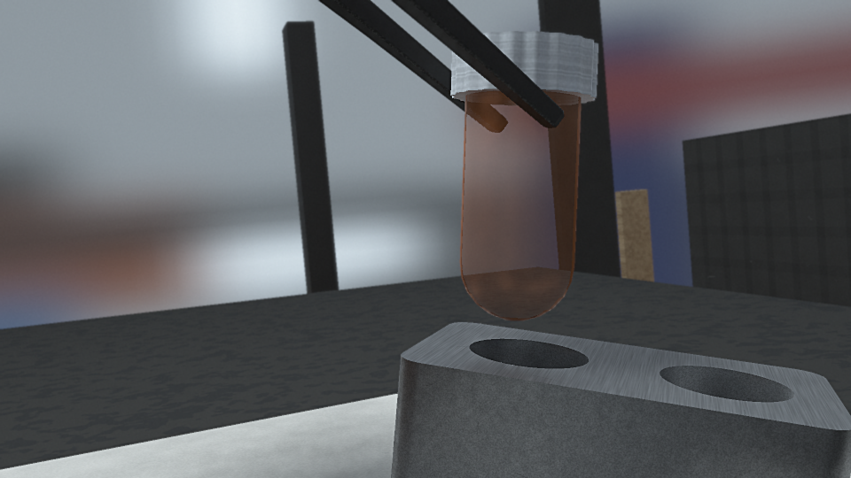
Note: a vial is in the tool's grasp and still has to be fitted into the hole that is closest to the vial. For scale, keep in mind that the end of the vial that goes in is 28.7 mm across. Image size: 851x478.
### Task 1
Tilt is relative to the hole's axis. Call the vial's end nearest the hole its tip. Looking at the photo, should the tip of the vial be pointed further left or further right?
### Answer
It should be pointed further left.
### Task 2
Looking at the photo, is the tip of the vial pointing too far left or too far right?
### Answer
It's pointing too far right.
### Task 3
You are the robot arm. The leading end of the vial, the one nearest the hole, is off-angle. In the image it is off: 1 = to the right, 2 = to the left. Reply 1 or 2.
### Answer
1
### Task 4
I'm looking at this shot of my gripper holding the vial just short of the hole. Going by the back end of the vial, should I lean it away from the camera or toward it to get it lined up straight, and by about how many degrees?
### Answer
Toward the camera, 3°
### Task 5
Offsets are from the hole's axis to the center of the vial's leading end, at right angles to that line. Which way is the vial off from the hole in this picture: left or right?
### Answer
left
